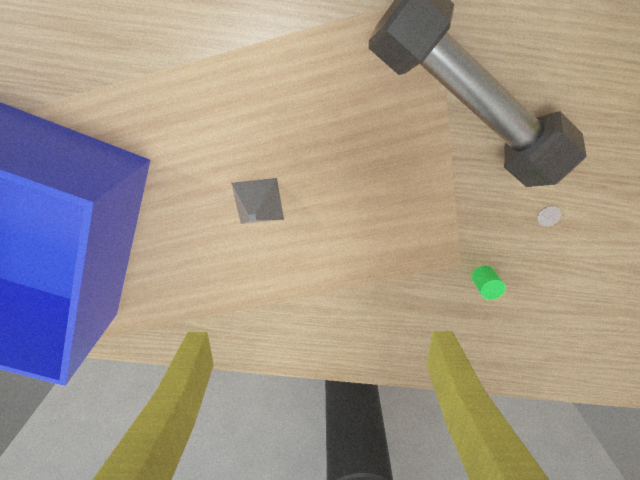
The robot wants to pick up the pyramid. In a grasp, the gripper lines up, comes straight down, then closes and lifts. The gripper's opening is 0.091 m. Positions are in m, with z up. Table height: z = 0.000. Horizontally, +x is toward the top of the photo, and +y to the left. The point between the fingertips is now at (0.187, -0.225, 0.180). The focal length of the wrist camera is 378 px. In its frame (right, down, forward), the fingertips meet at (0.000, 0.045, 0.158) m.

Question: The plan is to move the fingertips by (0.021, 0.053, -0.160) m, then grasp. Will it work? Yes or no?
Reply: No

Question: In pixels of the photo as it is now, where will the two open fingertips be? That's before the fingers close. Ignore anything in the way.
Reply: (189, 174) and (309, 174)
